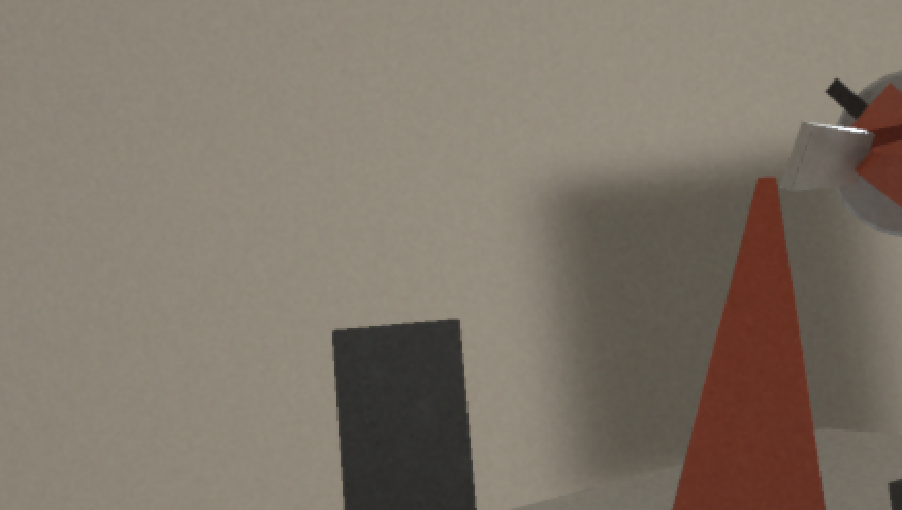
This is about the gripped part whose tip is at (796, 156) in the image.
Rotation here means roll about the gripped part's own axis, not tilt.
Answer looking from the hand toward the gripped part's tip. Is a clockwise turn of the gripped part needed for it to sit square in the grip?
no
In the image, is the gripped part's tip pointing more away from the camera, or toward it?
toward
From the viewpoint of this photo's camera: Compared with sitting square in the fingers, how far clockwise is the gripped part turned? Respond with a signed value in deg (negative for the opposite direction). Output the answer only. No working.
-22
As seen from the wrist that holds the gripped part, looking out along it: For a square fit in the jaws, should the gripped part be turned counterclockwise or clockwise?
counterclockwise
